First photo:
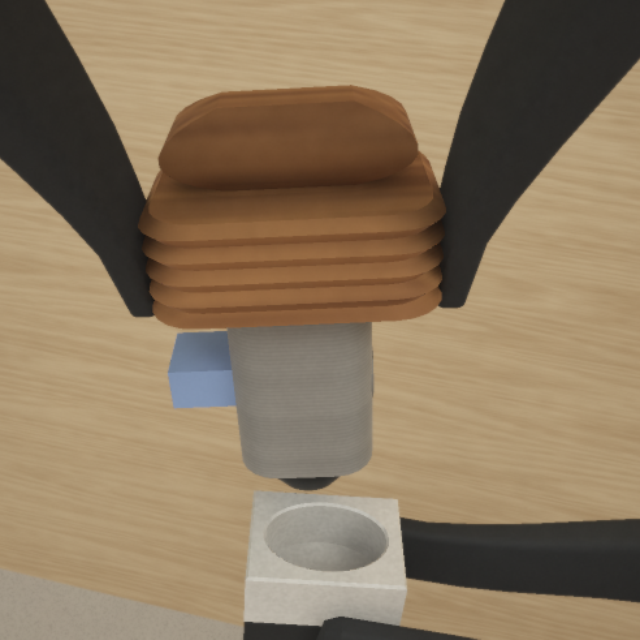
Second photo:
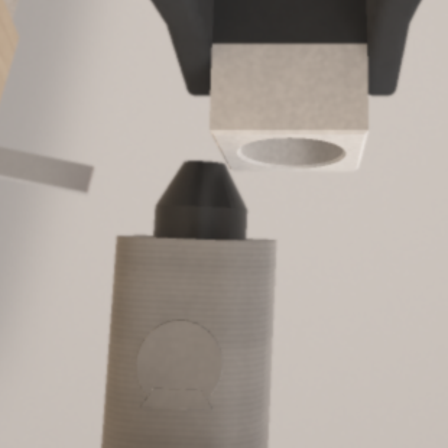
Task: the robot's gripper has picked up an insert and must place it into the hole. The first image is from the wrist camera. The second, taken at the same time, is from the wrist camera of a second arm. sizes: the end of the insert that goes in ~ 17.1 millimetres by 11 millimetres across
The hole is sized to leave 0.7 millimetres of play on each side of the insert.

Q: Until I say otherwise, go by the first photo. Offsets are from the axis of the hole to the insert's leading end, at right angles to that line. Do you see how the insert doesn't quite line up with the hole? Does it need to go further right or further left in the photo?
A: It needs to go further right.
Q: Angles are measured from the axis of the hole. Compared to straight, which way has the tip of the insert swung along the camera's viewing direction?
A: Toward the camera
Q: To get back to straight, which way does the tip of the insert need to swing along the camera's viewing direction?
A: Away from the camera
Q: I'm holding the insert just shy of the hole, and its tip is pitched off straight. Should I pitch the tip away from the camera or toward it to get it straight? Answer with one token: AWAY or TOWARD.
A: AWAY
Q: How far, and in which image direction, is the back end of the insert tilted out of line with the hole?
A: 6° to the left
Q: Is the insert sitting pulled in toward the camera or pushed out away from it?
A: Pushed out away from the camera, 10.5 mm.
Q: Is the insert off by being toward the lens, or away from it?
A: Away from the lens, 10.5 mm.
